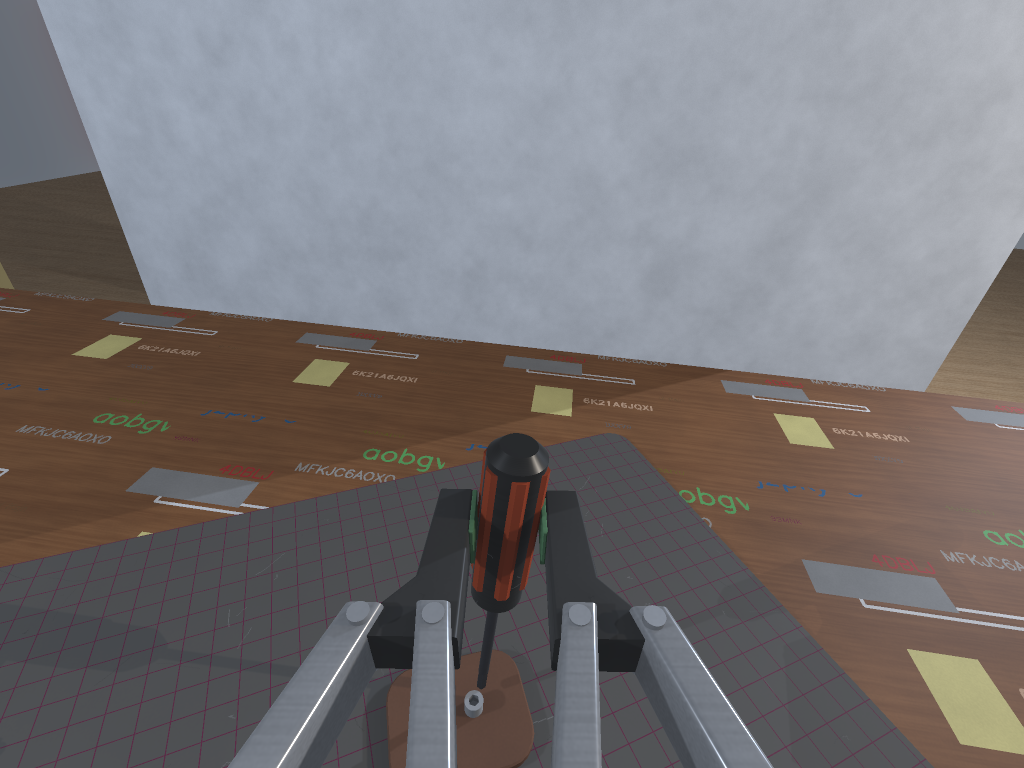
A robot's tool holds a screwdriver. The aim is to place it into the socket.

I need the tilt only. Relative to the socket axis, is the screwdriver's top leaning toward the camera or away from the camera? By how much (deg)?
1° away
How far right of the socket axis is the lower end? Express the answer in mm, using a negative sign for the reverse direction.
2.5
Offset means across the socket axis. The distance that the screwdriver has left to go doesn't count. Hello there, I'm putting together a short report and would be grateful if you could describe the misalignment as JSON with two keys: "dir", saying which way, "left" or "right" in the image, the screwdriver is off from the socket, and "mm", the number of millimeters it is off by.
{"dir": "right", "mm": 2.5}
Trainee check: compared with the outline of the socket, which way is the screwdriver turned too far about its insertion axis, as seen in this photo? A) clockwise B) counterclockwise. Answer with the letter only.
A
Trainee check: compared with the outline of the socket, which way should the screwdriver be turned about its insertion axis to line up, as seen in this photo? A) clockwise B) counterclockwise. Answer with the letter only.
B
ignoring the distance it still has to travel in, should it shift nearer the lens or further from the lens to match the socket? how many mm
nearer the lens, 5.1 mm
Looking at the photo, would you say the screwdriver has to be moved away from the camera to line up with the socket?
No
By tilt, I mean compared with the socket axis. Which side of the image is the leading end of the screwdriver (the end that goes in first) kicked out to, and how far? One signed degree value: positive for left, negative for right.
4°
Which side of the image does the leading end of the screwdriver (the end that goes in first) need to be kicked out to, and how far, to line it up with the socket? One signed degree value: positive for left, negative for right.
-4°
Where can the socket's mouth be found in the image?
[473, 700]
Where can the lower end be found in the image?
[481, 684]
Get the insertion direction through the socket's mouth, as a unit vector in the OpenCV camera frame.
[-0.06, 0.84, 0.54]
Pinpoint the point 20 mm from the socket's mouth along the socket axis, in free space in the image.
[474, 671]
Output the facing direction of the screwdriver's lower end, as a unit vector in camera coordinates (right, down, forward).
[-0.12, 0.85, 0.52]
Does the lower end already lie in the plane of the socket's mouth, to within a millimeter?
Yes
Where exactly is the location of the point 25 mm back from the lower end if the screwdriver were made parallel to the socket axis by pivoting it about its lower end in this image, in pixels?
[482, 647]
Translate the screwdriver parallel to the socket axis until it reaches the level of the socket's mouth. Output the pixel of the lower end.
[481, 685]
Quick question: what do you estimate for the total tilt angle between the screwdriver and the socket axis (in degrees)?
4
